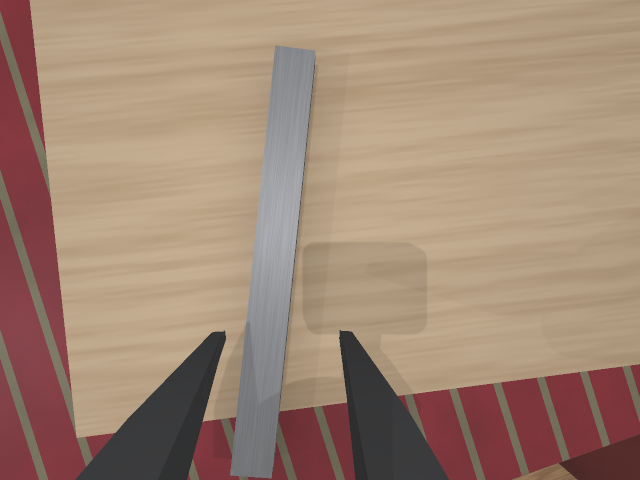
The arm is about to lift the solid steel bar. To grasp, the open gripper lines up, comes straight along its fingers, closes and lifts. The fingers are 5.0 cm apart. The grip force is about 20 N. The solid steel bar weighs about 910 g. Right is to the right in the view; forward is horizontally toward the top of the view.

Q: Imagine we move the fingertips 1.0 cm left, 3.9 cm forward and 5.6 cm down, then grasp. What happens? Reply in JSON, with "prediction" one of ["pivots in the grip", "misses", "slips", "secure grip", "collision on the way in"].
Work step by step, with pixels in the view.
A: Open fingertips: [231, 244] and [313, 245]
Their height above the table: 1.0 cm
Way in: clear.
The fingers overlap it by 1.1 cm from their tips.
Width at the pads: 2.4 cm
Once gripped, the pads press on it about 5° from head-on.
Weight: about 910 g
Center of mass: [274, 259]
The pads can hold that.
Answer: {"prediction": "secure grip"}
